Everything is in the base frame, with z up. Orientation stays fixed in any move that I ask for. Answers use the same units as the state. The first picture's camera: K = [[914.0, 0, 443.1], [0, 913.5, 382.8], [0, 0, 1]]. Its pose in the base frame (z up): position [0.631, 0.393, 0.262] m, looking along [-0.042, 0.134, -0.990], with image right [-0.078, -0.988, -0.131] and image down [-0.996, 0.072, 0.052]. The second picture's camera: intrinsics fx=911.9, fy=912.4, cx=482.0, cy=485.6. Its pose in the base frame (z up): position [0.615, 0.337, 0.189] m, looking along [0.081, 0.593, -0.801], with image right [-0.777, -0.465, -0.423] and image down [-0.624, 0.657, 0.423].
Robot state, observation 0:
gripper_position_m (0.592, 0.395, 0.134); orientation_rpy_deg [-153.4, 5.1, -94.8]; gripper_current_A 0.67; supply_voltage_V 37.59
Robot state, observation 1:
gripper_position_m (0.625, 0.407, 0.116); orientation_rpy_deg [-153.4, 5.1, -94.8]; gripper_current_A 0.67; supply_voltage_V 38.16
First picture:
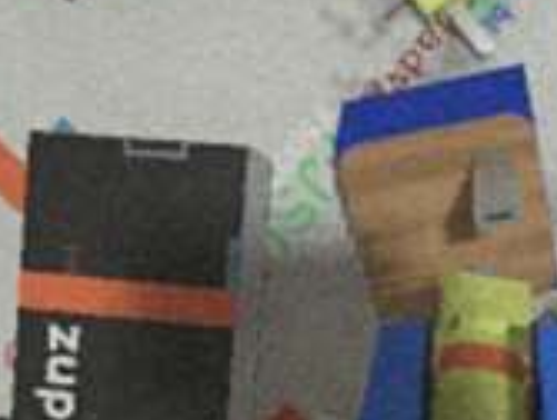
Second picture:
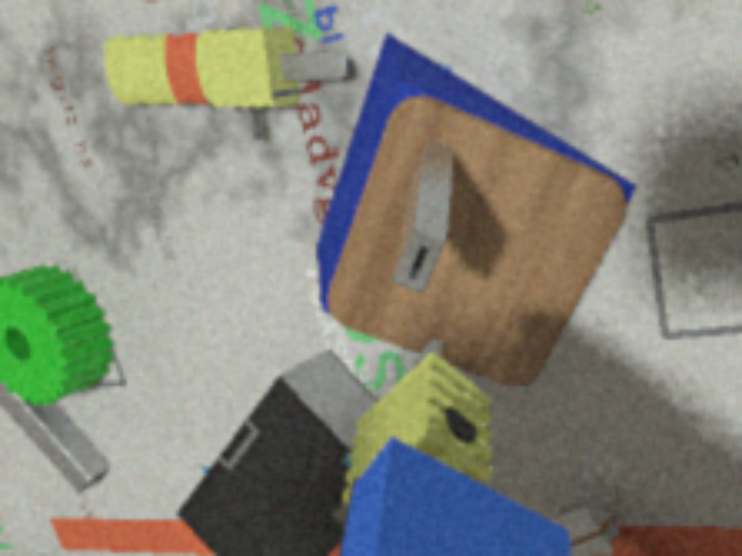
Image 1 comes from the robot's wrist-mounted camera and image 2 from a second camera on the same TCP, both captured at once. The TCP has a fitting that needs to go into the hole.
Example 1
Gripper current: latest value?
0.67 A
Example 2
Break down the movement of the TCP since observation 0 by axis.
(0.033, 0.012, -0.018)
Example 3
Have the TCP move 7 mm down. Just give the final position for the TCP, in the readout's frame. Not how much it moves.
(0.625, 0.407, 0.109)
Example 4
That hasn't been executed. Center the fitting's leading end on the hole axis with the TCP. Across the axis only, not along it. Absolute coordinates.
(0.629, 0.403, 0.118)
